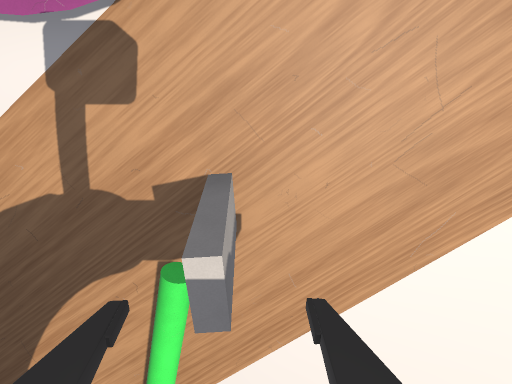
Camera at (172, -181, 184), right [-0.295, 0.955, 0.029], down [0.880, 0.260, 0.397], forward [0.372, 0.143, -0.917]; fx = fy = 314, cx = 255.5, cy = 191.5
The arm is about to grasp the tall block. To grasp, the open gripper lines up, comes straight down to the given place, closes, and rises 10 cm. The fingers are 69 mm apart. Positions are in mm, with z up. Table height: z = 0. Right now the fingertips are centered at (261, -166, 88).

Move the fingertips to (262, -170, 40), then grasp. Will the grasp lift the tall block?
Yes.

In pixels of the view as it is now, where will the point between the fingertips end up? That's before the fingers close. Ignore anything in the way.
(218, 238)

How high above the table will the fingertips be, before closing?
40 mm

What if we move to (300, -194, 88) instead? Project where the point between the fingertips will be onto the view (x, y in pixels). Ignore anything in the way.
(133, 358)

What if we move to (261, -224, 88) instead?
(64, 270)

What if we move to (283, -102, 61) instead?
(330, 324)
